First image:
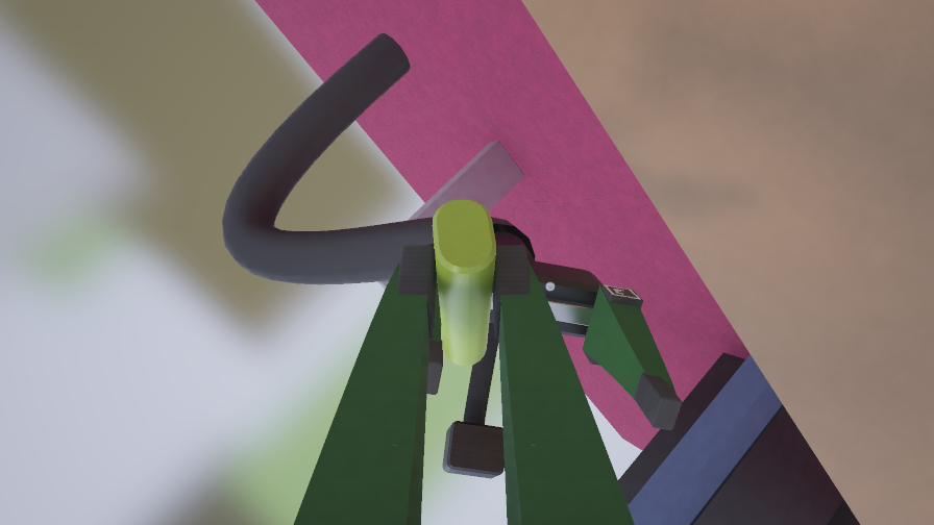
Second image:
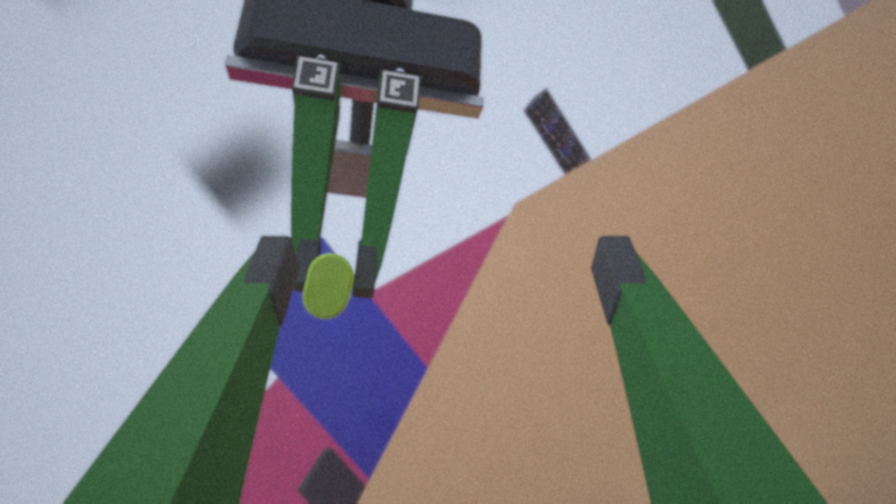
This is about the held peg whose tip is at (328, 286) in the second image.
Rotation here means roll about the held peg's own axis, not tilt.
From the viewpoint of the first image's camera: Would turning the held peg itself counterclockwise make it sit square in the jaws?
No
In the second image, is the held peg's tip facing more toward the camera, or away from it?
Toward
